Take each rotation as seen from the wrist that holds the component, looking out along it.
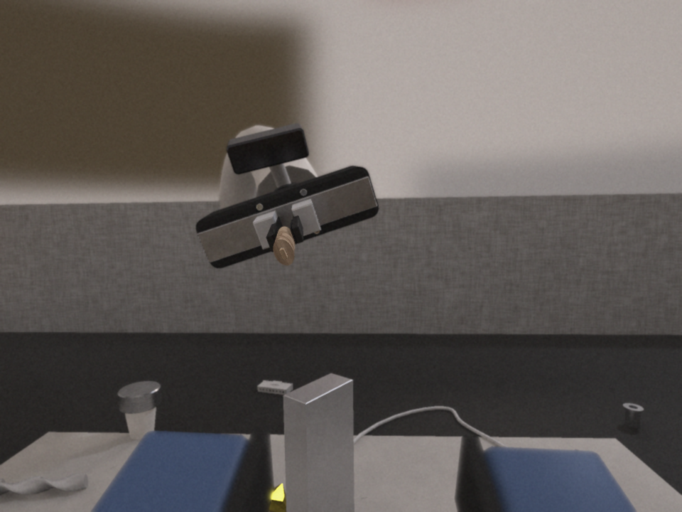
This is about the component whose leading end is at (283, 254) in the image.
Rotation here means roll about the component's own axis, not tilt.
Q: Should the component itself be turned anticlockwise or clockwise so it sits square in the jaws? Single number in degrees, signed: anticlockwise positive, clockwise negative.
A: 5
